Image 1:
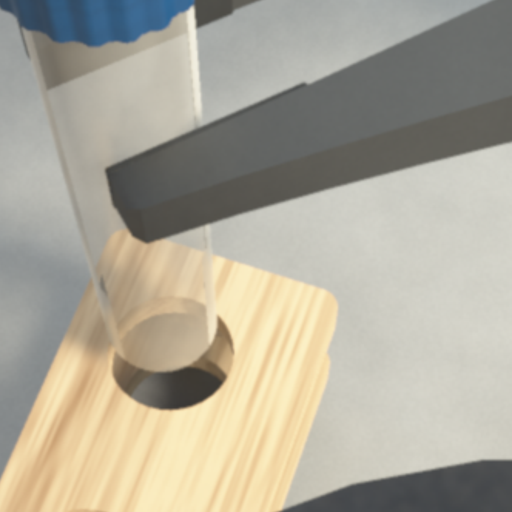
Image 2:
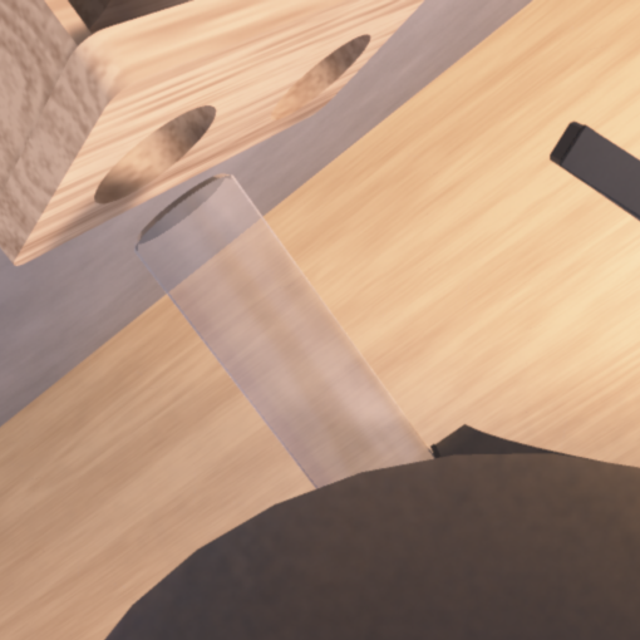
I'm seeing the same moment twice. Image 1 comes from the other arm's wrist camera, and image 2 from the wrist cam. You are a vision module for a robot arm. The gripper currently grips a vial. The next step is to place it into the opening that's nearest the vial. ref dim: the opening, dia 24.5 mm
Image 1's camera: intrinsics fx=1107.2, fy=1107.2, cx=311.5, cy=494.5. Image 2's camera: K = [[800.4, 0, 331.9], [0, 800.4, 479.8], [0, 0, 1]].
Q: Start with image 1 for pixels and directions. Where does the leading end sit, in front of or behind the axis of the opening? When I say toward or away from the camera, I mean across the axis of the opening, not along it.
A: behind
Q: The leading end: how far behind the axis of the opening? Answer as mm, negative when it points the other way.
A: 1.8
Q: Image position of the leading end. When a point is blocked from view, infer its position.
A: [162, 323]
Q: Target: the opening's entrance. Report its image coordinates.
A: [171, 352]
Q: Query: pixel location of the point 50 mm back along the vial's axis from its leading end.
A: [134, 163]
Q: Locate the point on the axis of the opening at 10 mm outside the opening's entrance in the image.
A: [167, 328]
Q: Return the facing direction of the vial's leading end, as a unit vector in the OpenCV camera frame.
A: [-0.05, 0.32, 0.95]
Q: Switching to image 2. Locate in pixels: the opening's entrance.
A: [155, 156]
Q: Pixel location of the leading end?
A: [180, 209]
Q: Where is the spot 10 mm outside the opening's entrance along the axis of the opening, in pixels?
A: [194, 208]
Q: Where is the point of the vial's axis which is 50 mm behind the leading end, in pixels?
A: [358, 449]
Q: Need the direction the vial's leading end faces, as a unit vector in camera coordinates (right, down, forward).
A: [-0.59, -0.78, -0.19]
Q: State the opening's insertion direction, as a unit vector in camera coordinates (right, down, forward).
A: [-0.59, -0.78, -0.19]
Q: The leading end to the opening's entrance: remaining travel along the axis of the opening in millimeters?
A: 8.7 mm
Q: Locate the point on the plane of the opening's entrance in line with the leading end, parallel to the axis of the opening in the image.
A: [146, 164]
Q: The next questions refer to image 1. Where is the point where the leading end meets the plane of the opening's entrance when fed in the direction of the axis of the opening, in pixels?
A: [165, 344]
